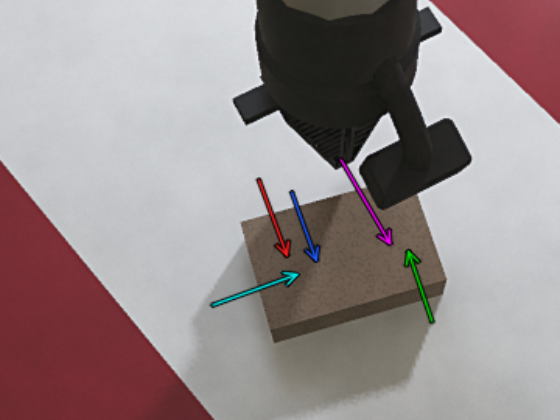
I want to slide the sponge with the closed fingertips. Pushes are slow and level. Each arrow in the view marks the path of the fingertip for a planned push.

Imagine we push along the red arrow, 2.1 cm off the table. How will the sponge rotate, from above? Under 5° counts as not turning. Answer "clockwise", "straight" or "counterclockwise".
counterclockwise
